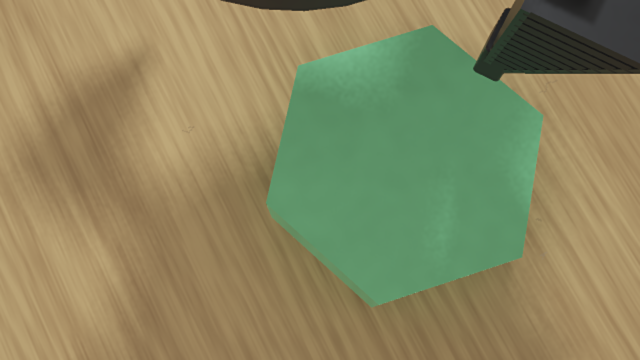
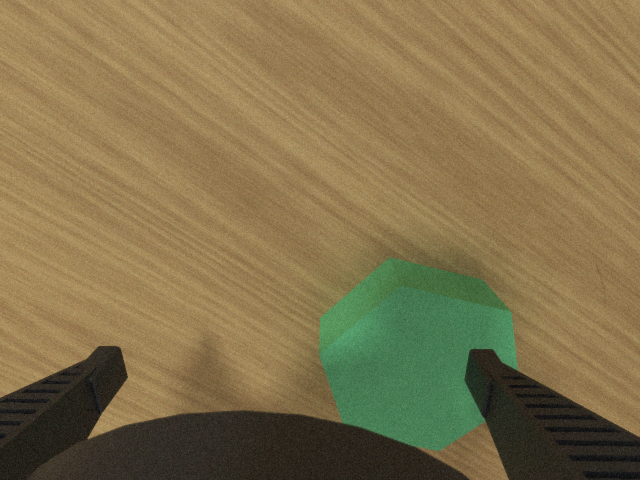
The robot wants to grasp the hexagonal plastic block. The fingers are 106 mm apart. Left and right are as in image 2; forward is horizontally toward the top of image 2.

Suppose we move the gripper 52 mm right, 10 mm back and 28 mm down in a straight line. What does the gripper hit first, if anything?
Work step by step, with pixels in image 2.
Path of the gripper's tip: (294, 363) to (432, 335)
Height above the table: 52 mm to 23 mm
Nothing is in the way.
Answer: Nothing
